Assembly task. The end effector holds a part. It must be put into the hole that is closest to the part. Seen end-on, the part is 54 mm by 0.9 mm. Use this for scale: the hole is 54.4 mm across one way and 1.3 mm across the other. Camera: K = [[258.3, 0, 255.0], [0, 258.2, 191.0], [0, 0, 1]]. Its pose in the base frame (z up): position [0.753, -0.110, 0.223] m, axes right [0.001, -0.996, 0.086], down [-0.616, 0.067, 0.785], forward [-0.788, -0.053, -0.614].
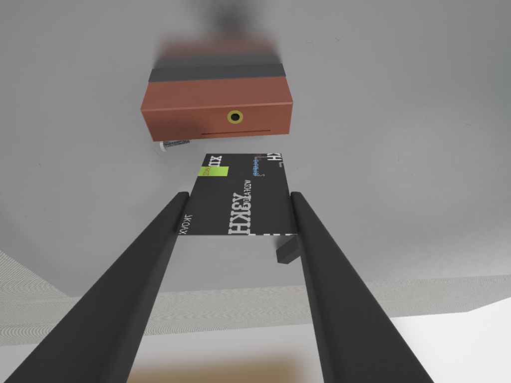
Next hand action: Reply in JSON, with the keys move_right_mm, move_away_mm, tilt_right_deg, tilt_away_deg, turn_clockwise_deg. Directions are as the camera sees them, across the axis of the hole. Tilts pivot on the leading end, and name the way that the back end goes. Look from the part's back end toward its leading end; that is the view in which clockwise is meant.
{"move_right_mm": -4.5, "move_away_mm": 2.1, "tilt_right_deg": 4, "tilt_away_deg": 20, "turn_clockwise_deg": -1}
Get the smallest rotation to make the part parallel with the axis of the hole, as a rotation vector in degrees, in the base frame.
[5, -20, 0]
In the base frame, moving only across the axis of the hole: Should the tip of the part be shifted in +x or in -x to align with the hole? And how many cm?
0.21 cm -x
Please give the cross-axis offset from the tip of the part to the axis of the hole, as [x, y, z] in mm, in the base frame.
[-2.1, 4.5, 0.0]
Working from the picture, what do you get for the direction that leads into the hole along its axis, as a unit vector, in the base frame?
[0.00, 0.00, -1.00]
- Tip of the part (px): (243, 154)
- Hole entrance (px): (236, 132)
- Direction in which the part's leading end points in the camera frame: [0.00, -0.54, 0.84]
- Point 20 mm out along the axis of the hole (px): (237, 149)
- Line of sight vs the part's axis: 24.4°
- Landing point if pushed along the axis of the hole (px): (241, 129)
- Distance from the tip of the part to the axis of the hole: 0.50 cm
